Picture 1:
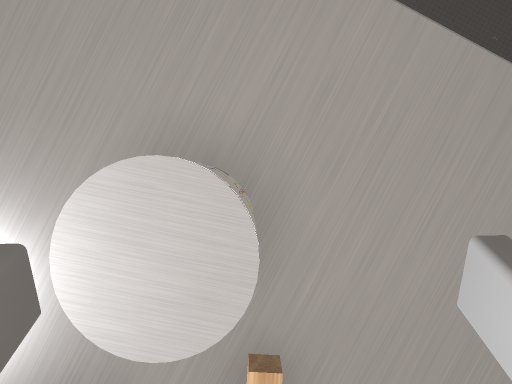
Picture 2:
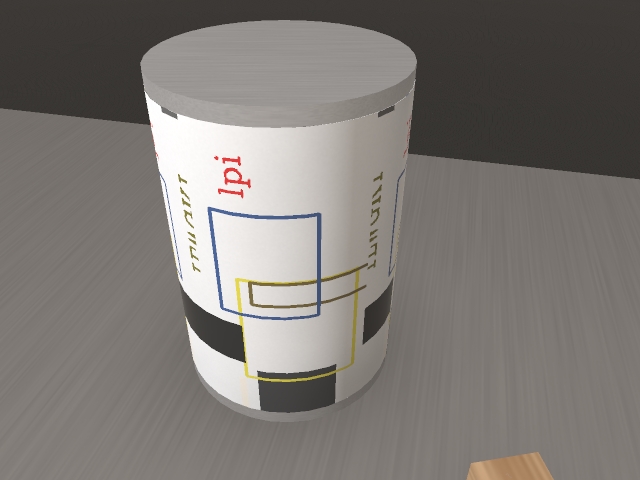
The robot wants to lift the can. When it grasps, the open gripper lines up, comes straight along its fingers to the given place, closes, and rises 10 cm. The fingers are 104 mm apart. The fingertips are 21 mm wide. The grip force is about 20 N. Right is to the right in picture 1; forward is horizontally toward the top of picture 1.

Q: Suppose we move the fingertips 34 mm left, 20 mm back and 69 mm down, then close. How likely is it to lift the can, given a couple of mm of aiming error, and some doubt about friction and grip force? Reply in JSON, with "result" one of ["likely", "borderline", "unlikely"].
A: {"result": "likely"}

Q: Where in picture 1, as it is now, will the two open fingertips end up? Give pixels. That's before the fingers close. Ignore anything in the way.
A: (32, 291) and (295, 286)

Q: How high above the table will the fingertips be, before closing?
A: 91 mm
